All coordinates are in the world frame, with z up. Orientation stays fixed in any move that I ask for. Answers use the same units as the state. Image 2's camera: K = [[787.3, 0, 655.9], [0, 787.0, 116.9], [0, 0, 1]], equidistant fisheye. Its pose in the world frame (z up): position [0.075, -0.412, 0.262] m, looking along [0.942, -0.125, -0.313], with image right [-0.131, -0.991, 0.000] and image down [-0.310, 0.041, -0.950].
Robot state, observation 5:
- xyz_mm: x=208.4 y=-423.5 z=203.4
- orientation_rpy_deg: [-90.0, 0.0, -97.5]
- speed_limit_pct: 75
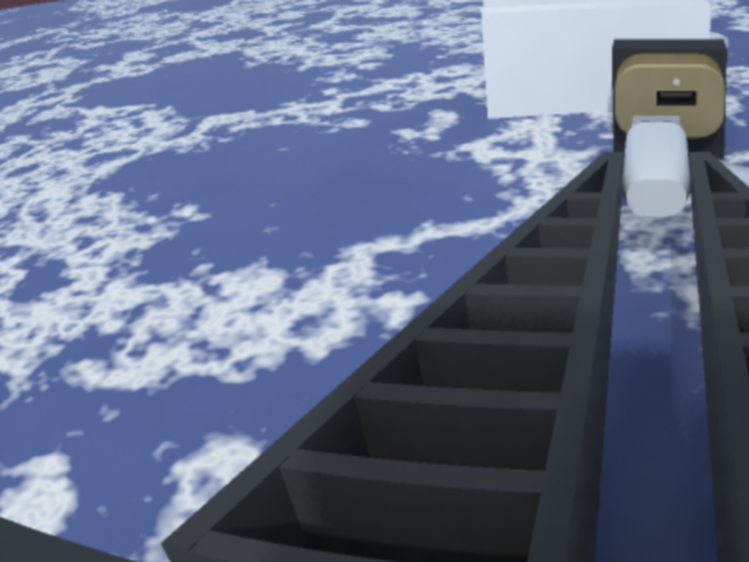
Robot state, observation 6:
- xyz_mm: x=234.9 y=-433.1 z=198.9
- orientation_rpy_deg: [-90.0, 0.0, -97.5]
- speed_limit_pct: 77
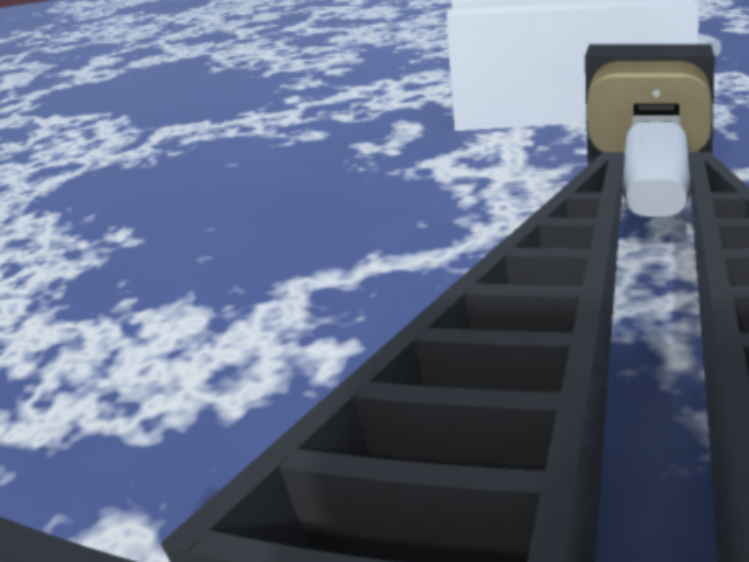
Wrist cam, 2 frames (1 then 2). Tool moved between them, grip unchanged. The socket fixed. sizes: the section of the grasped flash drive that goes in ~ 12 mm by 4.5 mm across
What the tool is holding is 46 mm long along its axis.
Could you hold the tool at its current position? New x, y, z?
x=234.9 y=-433.1 z=198.9
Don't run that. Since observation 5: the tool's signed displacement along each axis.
x=26.5 y=-9.6 z=-4.5
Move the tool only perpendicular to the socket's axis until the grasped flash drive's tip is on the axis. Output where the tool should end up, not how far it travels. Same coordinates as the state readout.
x=234.9 y=-433.1 z=198.9
